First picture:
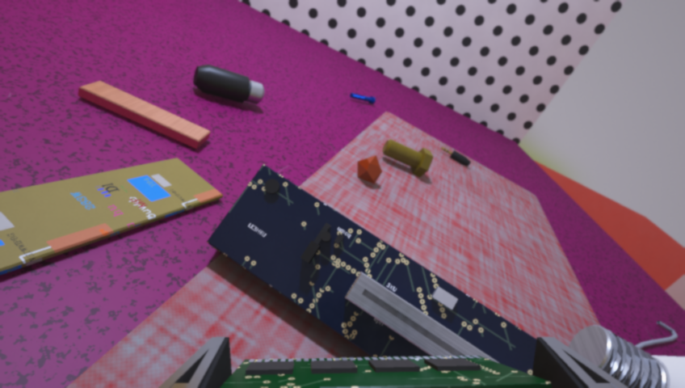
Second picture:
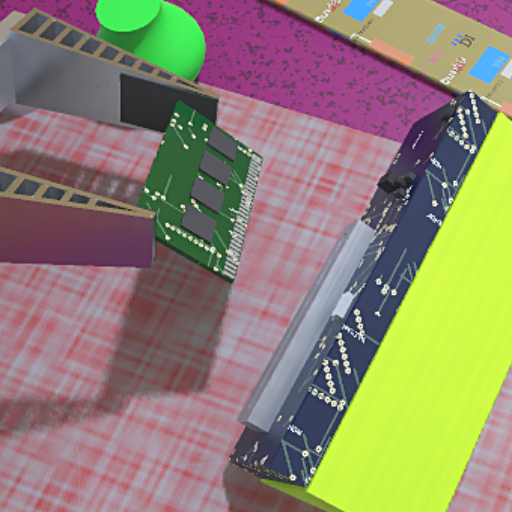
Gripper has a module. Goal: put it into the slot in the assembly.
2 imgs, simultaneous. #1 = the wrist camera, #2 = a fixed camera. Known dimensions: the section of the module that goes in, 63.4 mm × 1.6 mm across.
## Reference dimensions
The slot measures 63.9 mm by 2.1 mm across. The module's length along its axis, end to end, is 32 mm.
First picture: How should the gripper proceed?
Swing the module's back end 5.8° to the left, pivoting on its leading end. Roll it 33.1° clockwise, as seen from its back end. Move the module 27.9 mm to the right. Then push it straight in.

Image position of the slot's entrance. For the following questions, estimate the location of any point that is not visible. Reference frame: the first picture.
[443, 345]

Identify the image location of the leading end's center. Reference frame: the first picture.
[364, 360]

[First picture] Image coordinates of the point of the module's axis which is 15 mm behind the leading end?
[374, 371]

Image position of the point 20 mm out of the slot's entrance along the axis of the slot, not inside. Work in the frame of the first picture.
[462, 356]

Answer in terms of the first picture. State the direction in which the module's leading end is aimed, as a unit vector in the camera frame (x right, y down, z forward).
[-0.09, 0.26, 0.96]

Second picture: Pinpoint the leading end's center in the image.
[248, 215]

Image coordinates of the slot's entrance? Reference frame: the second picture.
[299, 316]

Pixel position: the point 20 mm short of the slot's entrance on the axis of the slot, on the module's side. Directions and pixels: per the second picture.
[243, 280]

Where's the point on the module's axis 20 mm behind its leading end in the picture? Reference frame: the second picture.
[192, 180]

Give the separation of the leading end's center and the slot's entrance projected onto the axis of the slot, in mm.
25.9

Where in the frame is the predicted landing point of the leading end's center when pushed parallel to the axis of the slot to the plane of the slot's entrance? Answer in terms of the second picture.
[315, 261]

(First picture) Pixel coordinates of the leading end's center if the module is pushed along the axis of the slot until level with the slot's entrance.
[360, 344]
